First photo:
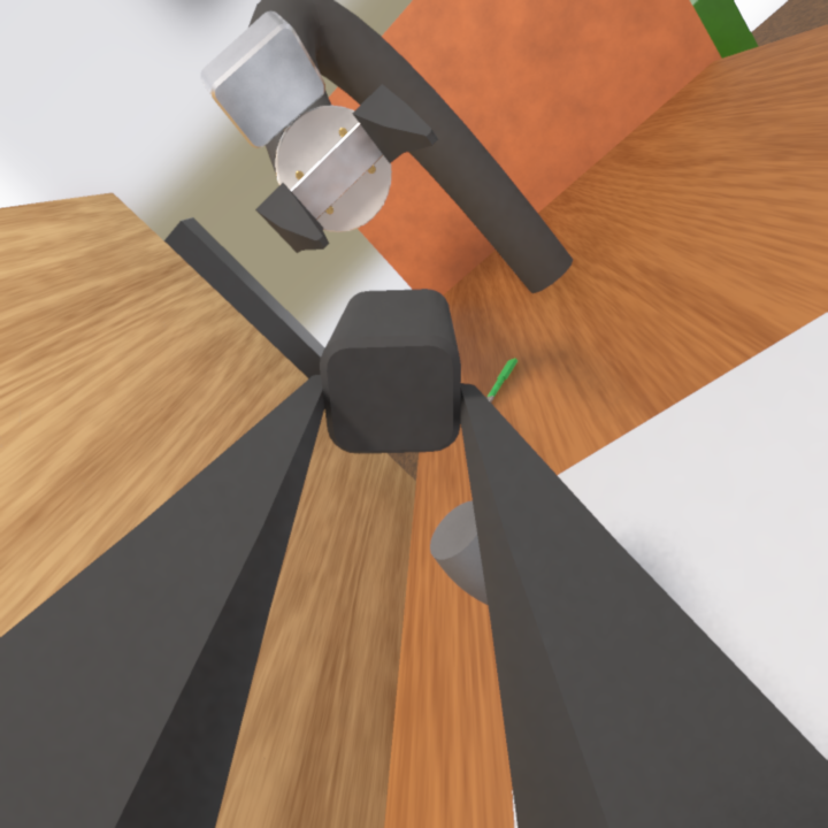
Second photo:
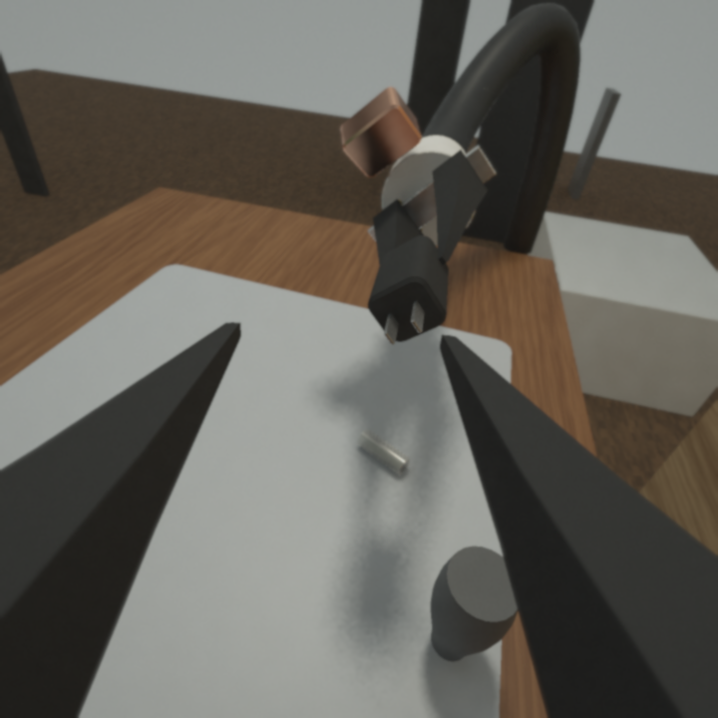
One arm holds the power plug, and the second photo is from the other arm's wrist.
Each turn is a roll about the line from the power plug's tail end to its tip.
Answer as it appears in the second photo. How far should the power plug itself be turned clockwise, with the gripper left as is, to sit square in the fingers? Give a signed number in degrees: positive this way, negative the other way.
-6
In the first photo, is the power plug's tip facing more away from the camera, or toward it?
away
